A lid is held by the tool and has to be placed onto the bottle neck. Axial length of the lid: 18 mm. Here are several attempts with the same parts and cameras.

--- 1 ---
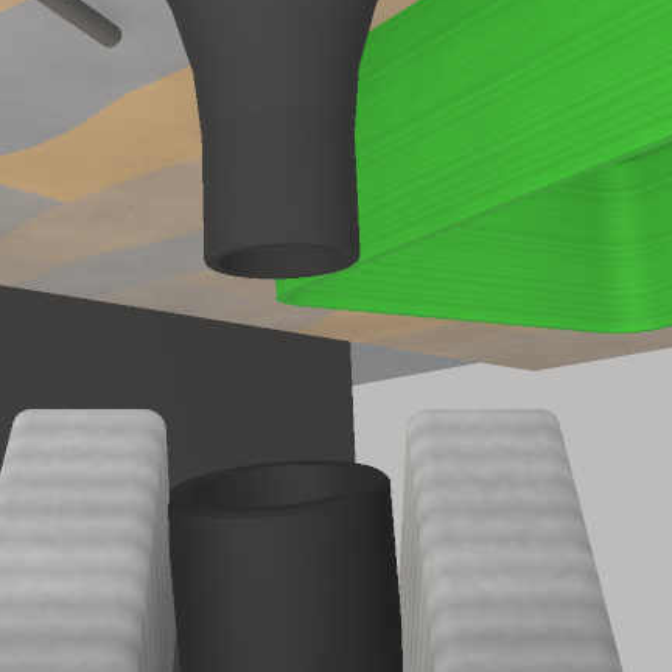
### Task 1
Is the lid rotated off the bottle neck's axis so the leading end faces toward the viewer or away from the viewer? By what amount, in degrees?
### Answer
toward, 18 degrees

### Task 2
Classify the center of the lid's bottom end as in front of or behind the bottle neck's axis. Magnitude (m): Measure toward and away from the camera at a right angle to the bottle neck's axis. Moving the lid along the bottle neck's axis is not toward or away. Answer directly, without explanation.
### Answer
in front, 0.0028 m

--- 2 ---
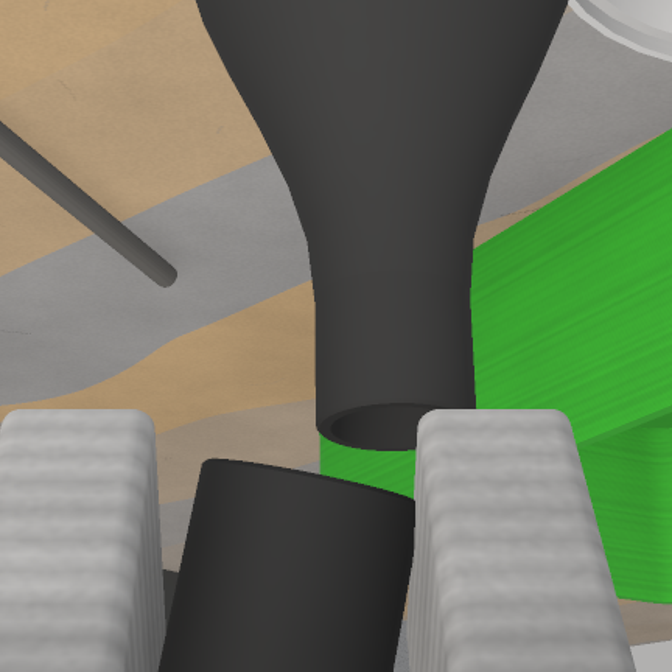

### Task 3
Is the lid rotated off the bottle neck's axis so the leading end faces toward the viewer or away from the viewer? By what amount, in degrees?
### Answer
toward, 11 degrees

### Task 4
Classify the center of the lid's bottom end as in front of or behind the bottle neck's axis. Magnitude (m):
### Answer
in front, 0.0011 m

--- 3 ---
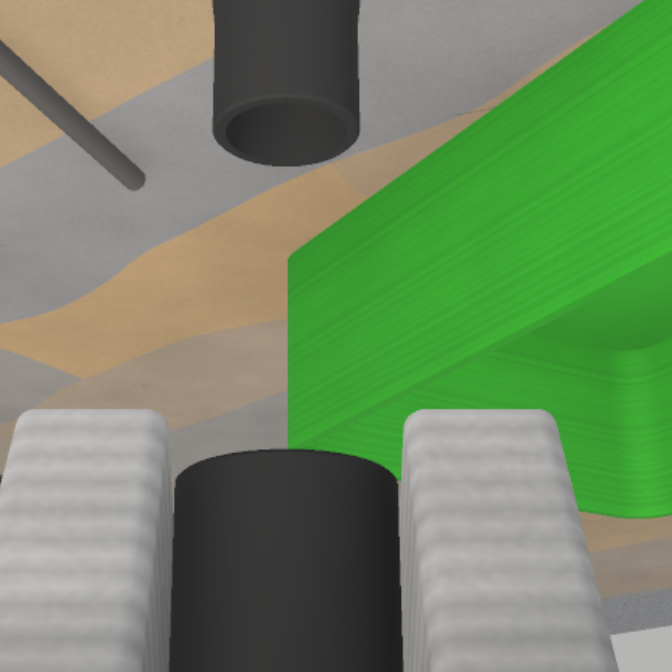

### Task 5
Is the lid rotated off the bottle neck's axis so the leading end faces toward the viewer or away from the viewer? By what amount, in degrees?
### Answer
0 degrees

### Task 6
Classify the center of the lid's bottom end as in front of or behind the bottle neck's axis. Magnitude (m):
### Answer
0.0000 m

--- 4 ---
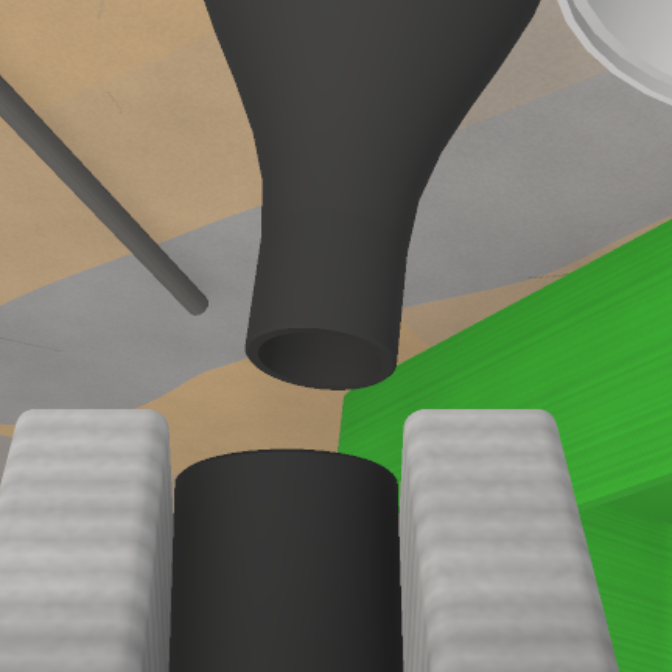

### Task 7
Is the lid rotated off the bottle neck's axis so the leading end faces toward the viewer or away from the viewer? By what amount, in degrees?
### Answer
toward, 3 degrees

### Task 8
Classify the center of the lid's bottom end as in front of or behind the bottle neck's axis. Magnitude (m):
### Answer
in front, 0.0027 m

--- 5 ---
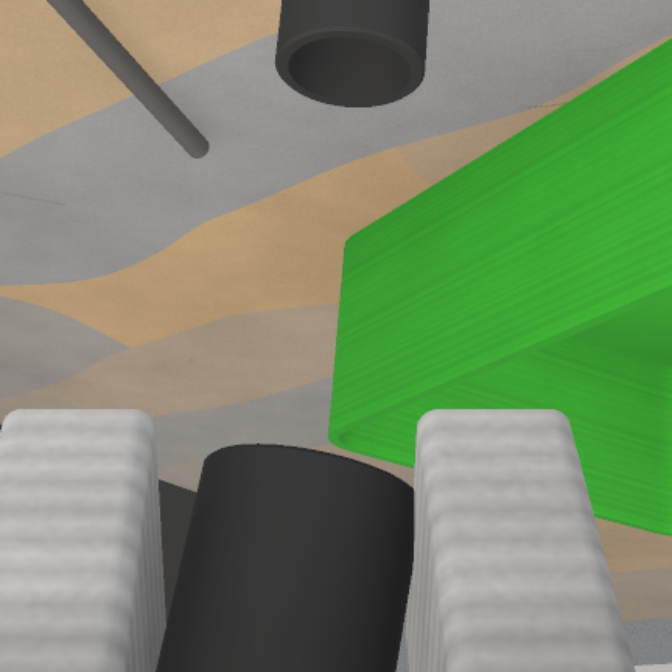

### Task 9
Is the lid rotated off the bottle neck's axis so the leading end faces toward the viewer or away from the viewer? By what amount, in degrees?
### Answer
0 degrees

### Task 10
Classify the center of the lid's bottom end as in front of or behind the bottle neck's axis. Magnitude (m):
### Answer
behind, 0.0036 m

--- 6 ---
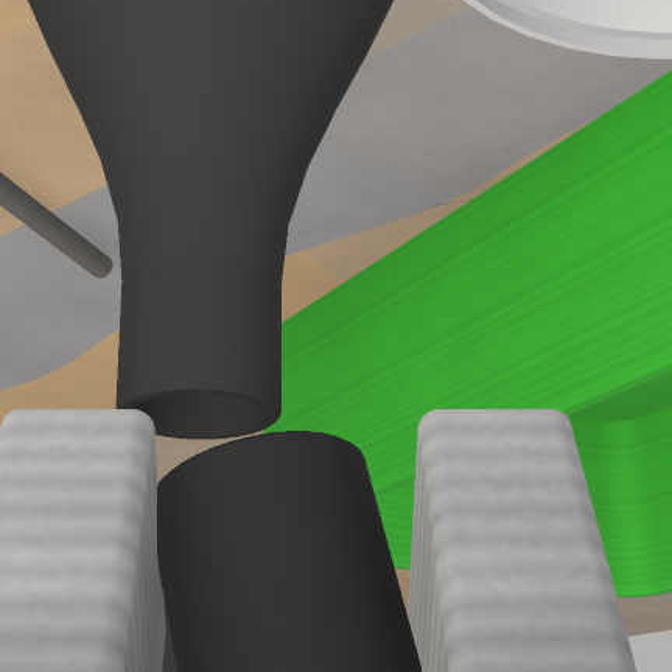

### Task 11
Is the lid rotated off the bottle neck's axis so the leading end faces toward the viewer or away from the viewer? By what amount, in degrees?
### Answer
away, 10 degrees

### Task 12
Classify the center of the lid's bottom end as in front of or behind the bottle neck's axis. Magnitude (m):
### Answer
behind, 0.0031 m

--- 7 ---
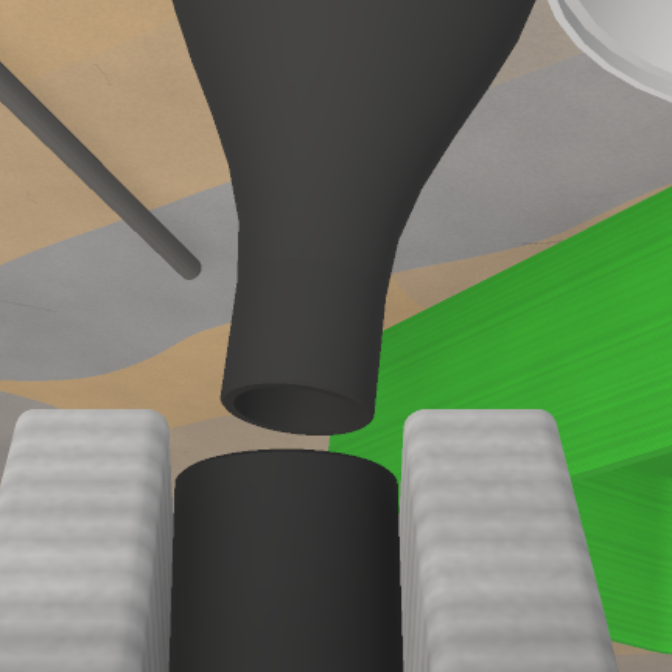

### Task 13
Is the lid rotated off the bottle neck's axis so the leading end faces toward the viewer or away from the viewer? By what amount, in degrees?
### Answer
0 degrees

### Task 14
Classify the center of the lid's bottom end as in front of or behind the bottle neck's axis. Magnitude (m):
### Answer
in front, 0.0033 m

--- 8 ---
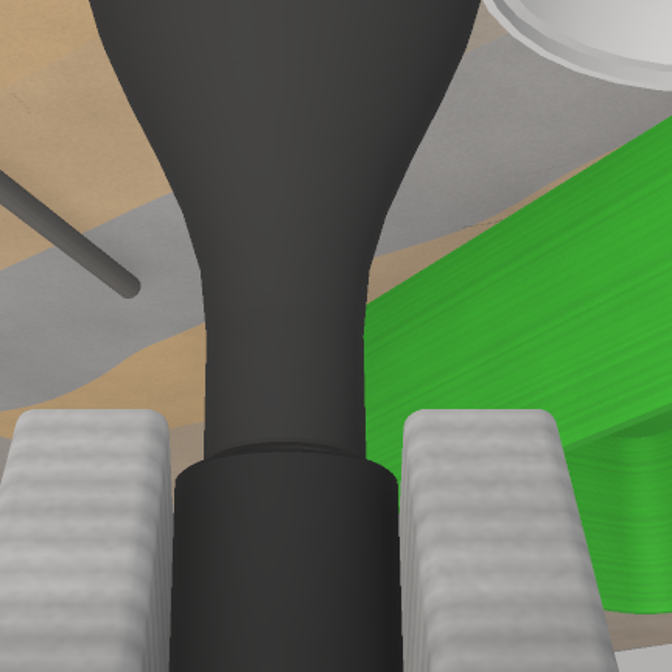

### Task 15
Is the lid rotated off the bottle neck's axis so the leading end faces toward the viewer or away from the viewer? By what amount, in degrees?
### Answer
0 degrees

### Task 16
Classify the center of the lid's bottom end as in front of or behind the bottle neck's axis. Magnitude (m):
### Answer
0.0000 m
